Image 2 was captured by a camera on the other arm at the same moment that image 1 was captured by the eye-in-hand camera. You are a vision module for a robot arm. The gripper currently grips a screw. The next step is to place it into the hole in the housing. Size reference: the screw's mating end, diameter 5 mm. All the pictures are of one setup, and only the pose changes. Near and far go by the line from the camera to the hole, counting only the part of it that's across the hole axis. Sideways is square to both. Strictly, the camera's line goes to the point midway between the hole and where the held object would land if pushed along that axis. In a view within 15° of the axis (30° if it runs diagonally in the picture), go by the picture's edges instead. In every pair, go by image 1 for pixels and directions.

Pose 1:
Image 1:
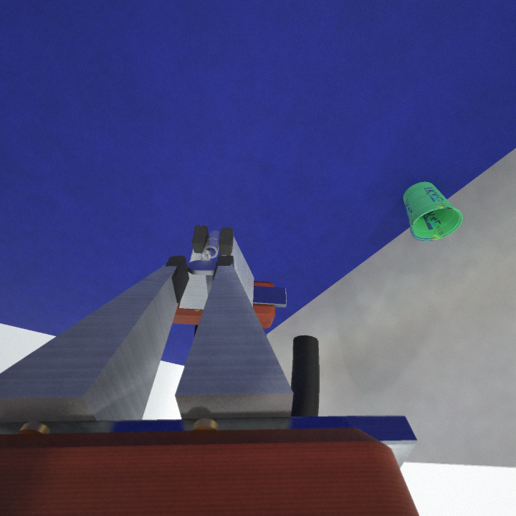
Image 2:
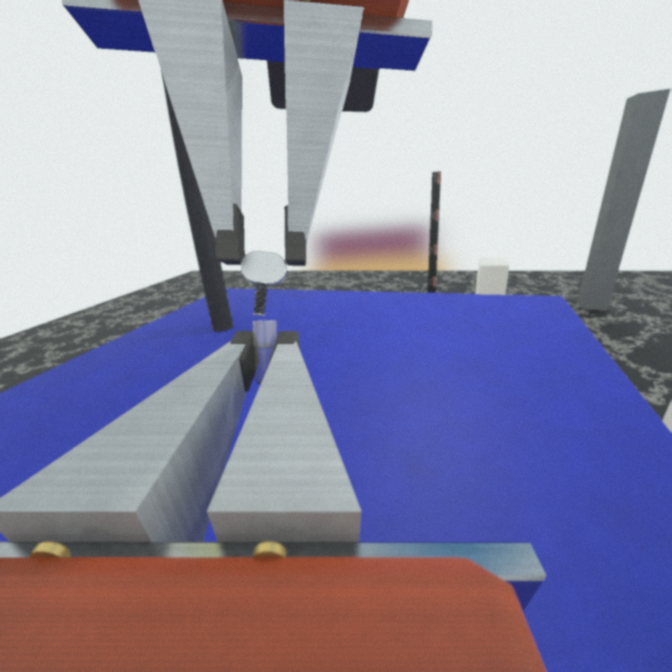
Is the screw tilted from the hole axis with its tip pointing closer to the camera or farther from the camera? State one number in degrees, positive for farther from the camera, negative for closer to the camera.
7
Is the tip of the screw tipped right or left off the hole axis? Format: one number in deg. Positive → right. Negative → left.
-4
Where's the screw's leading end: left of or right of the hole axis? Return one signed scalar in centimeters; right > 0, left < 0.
-0.22

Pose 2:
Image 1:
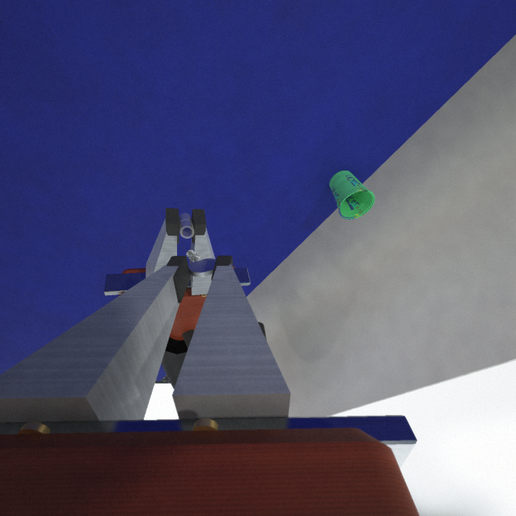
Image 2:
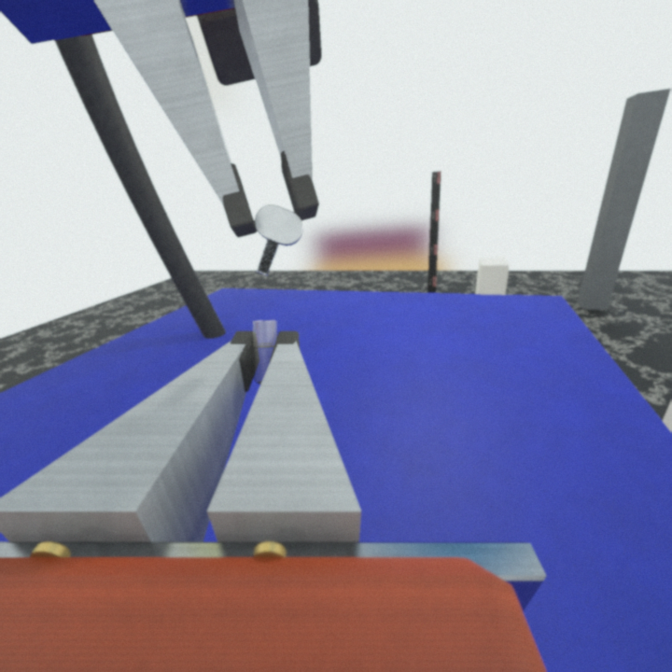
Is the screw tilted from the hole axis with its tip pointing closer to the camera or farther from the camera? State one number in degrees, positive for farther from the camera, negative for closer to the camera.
-2
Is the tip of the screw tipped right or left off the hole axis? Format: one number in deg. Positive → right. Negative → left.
-21
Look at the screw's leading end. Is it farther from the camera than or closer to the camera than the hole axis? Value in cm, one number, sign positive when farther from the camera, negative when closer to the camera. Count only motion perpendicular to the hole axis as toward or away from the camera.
0.59

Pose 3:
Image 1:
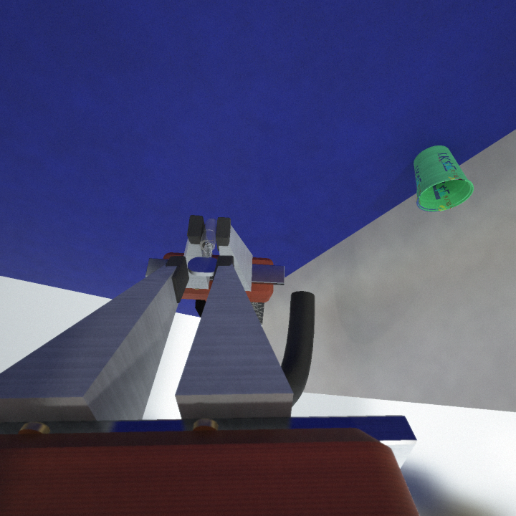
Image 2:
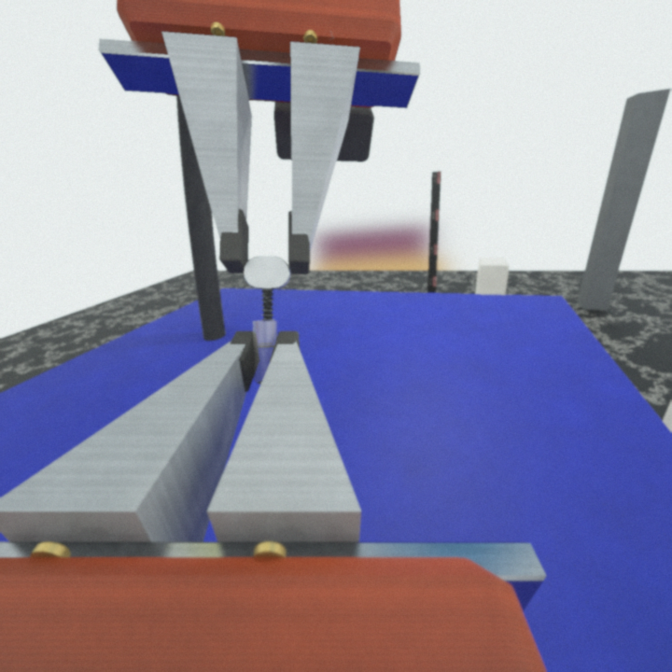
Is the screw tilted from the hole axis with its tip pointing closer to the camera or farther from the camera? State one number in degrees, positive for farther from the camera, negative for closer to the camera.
1
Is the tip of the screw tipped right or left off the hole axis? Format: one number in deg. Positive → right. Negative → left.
0
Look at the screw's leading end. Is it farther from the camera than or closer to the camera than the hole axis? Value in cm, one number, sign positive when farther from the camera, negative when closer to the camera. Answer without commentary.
-0.07
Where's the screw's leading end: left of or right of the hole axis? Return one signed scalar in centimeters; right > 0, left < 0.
0.09

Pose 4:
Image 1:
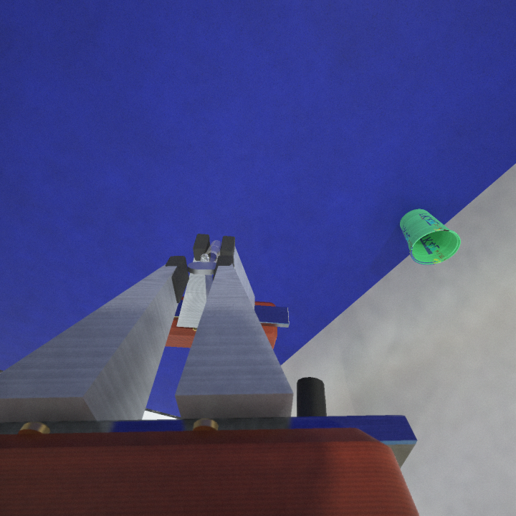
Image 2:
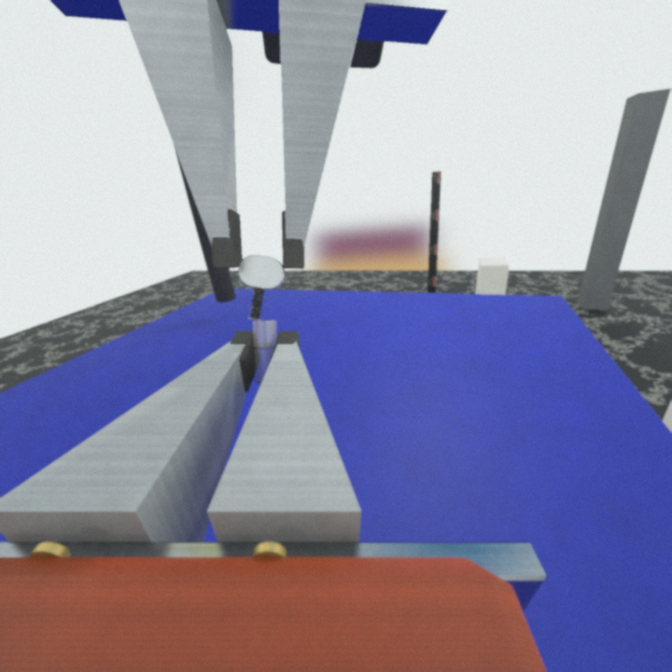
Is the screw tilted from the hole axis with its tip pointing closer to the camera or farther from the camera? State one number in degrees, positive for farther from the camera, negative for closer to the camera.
6
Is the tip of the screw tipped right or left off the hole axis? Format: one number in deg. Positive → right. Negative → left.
-8
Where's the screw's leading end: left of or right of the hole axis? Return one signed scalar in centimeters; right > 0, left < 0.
-0.35
